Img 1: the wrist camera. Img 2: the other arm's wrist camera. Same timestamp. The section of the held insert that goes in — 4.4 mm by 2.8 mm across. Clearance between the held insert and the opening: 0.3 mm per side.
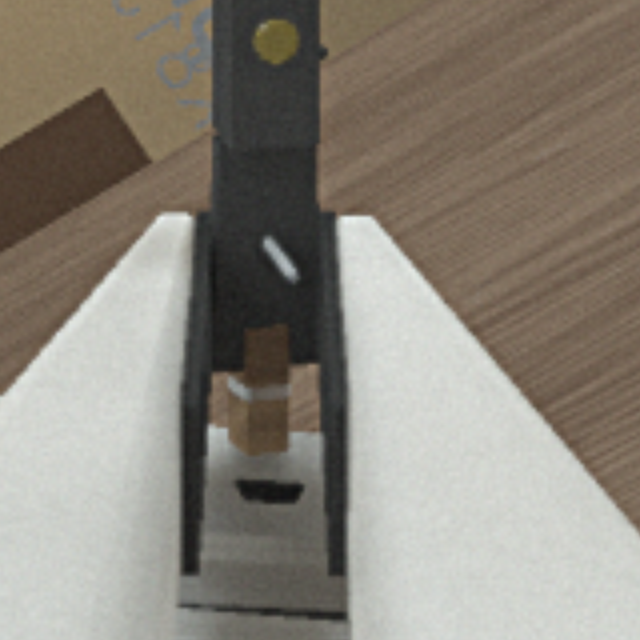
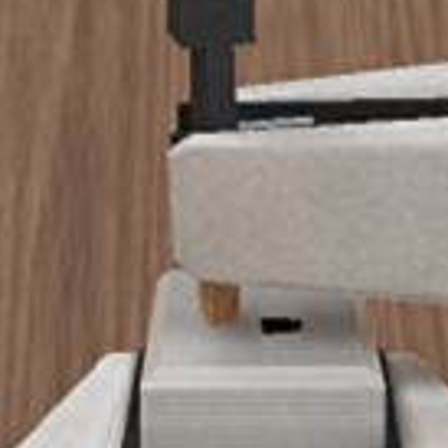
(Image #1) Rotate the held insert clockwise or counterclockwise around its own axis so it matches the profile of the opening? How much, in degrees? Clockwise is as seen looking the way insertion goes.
13 degrees clockwise
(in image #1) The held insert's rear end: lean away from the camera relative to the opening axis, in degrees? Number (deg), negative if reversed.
1
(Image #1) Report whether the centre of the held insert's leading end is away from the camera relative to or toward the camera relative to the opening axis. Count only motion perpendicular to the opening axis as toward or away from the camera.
away
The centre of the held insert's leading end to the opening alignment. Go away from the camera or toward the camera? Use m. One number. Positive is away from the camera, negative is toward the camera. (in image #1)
-0.005
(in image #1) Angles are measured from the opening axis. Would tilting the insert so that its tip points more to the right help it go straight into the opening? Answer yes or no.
no
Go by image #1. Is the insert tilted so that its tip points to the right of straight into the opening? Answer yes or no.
yes
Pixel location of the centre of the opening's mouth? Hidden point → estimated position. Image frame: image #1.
[269, 491]
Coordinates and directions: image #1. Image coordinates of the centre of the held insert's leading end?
[263, 446]
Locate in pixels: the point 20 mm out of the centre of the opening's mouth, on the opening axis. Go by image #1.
[296, 214]
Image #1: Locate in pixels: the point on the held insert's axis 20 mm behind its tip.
[264, 171]
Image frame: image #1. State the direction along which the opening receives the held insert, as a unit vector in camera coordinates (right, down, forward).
[-0.09, 0.96, 0.28]
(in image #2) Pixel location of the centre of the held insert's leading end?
[220, 315]
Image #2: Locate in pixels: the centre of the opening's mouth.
[281, 325]
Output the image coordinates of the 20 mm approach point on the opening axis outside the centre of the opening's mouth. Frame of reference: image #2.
[282, 78]
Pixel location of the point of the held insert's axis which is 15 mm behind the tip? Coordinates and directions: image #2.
[214, 134]
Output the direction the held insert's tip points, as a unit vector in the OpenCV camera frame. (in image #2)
[0.03, 0.95, 0.30]
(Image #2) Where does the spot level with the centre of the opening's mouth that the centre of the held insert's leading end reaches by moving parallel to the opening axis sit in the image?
[220, 327]
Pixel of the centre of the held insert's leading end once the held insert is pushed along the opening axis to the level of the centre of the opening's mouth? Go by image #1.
[261, 458]
